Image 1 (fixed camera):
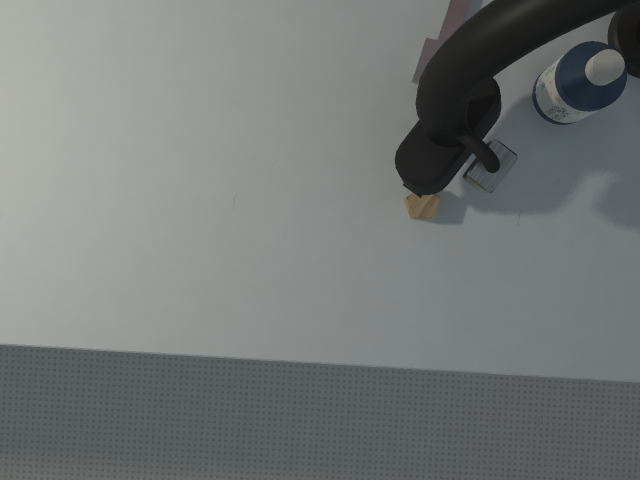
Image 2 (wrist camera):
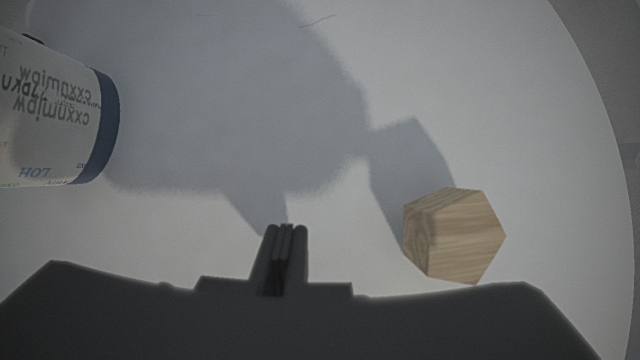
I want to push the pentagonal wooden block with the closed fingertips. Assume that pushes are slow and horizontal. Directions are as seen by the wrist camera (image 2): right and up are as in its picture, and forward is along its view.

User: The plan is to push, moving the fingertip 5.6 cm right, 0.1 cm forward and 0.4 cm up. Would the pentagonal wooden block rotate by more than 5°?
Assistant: No

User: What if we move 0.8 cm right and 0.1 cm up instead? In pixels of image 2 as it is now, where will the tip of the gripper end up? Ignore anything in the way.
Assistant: (309, 246)

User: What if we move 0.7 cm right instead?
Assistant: (307, 250)
